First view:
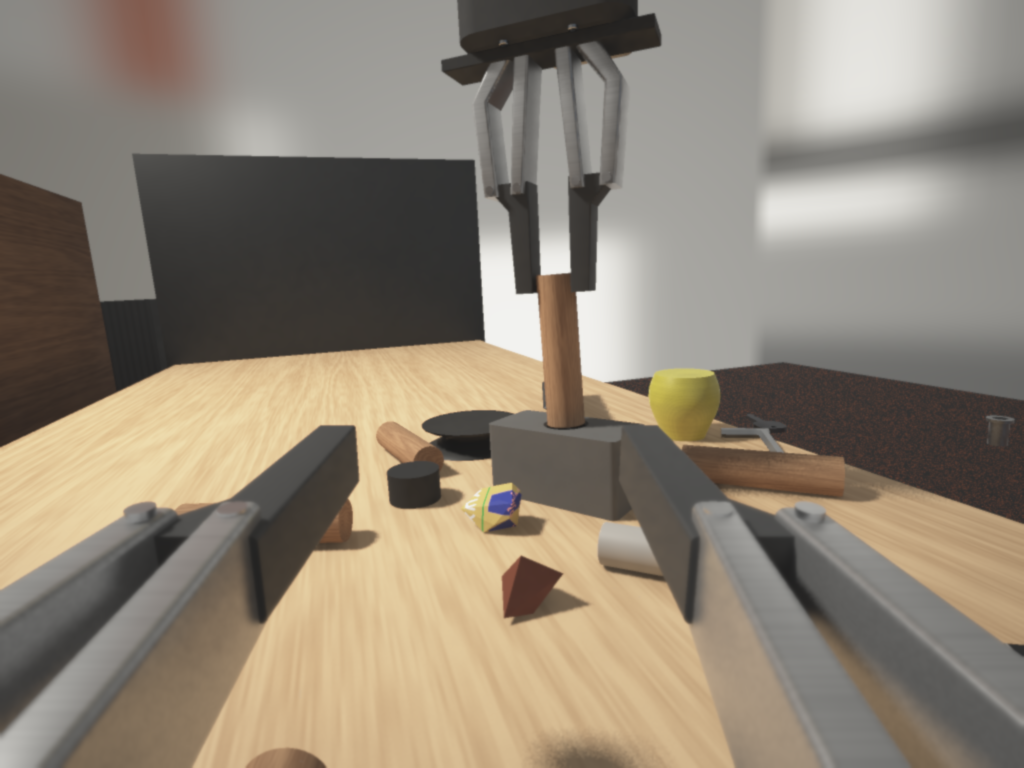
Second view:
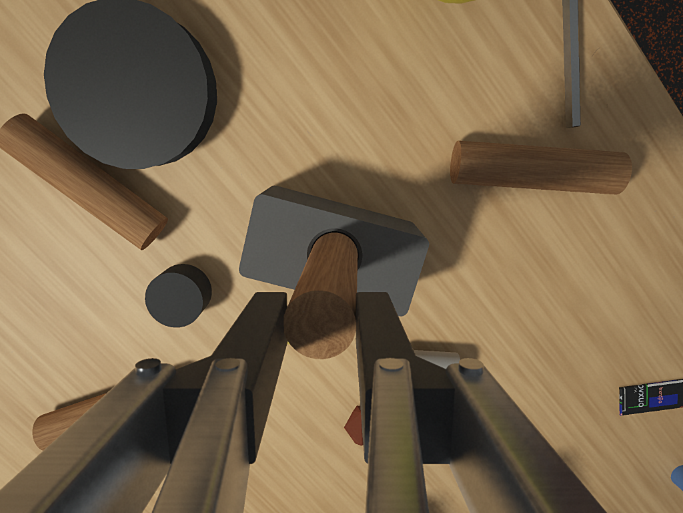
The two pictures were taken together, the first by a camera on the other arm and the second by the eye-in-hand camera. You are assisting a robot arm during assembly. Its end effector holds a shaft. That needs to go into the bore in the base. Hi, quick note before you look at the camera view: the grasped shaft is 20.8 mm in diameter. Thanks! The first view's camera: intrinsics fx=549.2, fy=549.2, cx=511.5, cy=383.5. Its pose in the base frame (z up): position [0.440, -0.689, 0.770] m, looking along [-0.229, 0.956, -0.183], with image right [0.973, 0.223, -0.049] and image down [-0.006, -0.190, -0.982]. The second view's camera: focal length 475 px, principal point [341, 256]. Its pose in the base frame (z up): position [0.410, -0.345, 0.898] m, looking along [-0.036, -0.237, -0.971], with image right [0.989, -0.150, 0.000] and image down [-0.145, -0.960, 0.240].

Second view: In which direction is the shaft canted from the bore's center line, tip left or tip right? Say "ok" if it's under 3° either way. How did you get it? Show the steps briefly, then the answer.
Tip at [334, 255]
50 mm back along its center line: [327, 290]
If it were straight, that would be at [332, 289]
The difference has a component of 5.5 px left
At about 2.88 px/mm, that's 5.5 / 2.88 = 1.9 mm
Its rear end leans asin(1.9 / 50) = 2° that way, so its tip points right
=> ok

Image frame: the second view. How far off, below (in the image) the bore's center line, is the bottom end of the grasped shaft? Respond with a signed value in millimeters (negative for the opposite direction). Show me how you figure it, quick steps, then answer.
Tip at [334, 255], bore at [334, 255]
Gap along the axis ≈ 0.6 mm
Pushed straight in, it lands at [334, 255]
Its miss has a component of 0.8 px toward the top of the picture
Scale that way ≈ 2.16 px/mm
Offset = 0.8 / 2.16 = 0.4 mm
=> -0.4

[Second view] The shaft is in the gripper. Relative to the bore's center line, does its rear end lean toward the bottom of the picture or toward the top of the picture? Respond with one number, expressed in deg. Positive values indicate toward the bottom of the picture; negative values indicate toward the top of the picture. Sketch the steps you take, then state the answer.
Tip at [334, 255]
50 mm back along its center line: [327, 290]
If it were straight, that would be at [332, 289]
The difference has a component of 0.8 px toward the bottom of the picture
At about 2.75 px/mm, that's 0.8 / 2.75 = 0.3 mm
Its rear end leans asin(0.3 / 50) = 0° that way
=> 0
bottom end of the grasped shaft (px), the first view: [566, 422]
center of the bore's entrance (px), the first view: [565, 423]
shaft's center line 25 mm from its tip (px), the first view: [562, 378]
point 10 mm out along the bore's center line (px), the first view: [565, 406]
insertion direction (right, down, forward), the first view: [0.05, 0.98, 0.18]
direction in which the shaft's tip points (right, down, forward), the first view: [0.09, 0.98, 0.17]
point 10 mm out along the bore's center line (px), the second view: [334, 261]
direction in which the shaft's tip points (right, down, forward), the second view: [0.04, -0.25, 0.97]
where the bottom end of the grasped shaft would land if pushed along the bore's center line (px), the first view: [566, 423]
